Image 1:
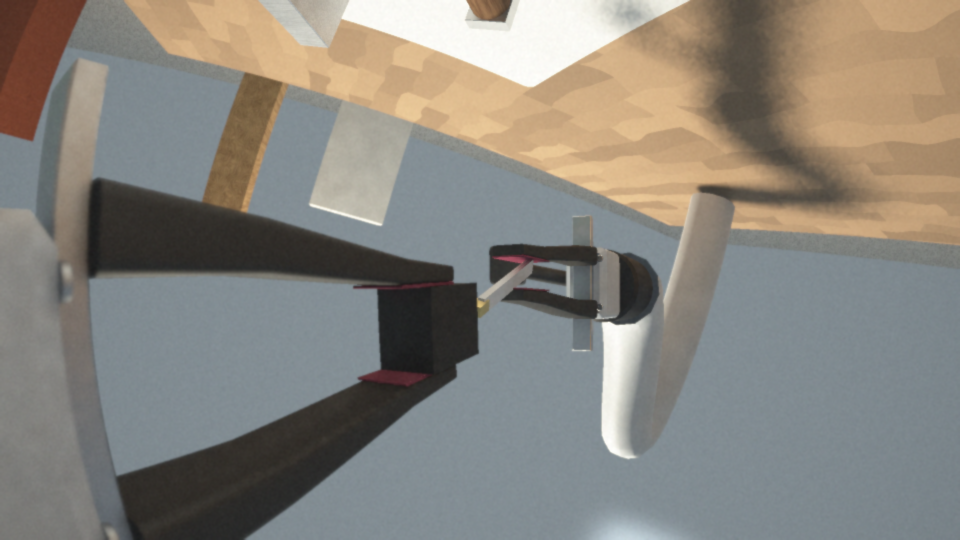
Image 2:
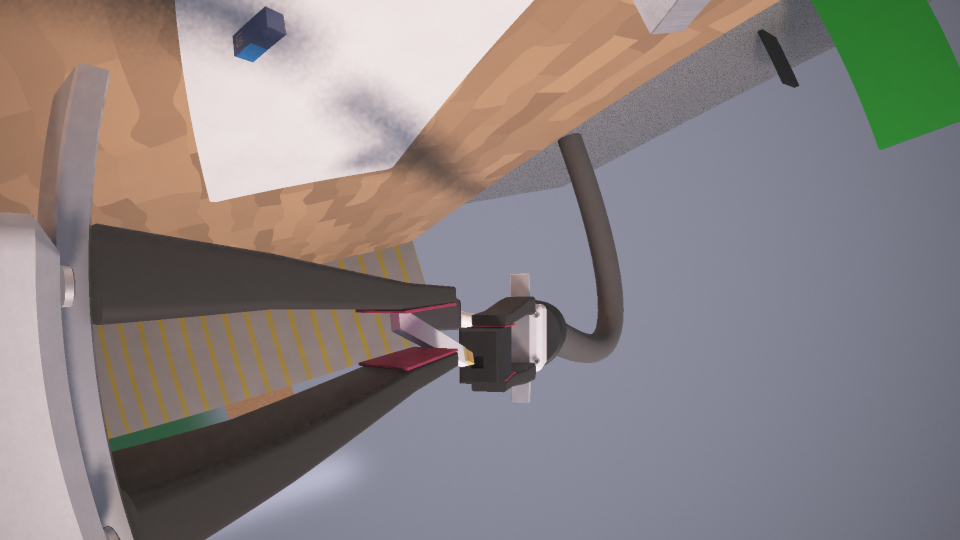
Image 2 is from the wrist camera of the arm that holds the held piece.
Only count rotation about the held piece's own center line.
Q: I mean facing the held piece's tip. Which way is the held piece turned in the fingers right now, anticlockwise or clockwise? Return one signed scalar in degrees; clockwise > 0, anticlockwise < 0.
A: +16

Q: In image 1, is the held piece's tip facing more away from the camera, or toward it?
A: Toward

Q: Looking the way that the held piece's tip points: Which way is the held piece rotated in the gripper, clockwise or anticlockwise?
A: Anticlockwise
